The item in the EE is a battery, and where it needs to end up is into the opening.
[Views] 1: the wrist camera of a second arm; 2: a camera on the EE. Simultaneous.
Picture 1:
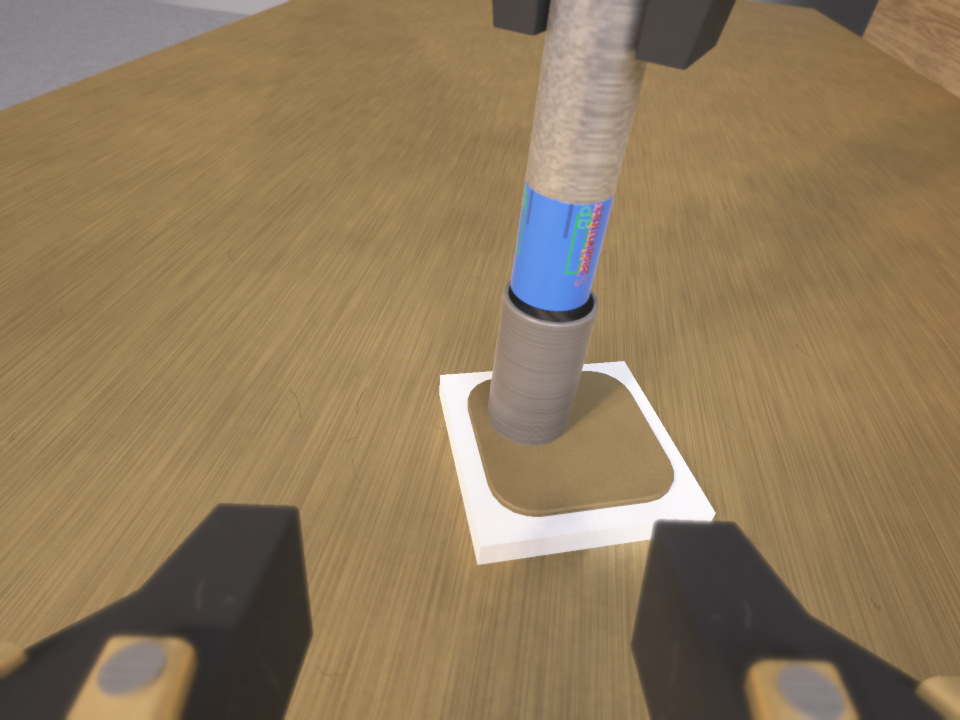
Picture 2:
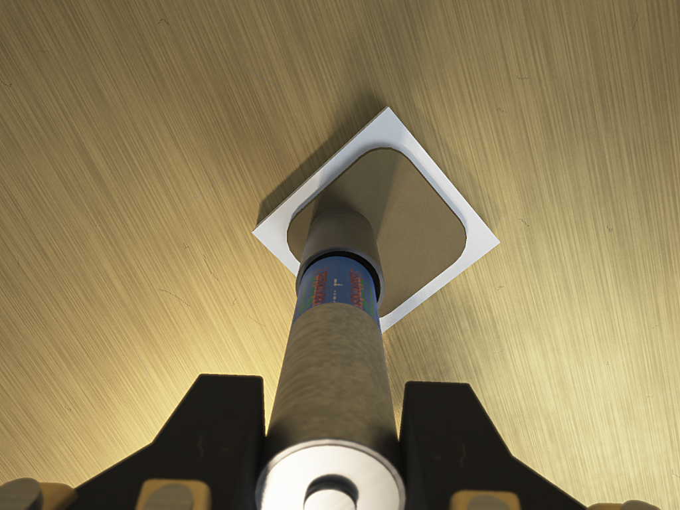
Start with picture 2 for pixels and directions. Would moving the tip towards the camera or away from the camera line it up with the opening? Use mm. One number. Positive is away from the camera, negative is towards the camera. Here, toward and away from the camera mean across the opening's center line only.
0
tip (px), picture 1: [549, 288]
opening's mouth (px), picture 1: [551, 296]
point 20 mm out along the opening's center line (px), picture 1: [564, 228]
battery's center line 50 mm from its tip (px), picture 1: [588, 88]
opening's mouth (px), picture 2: [340, 289]
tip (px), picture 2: [337, 290]
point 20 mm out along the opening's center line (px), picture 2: [339, 322]
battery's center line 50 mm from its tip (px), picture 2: [333, 406]
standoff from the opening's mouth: 2 mm
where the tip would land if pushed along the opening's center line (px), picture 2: [337, 288]
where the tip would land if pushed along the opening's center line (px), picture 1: [548, 294]
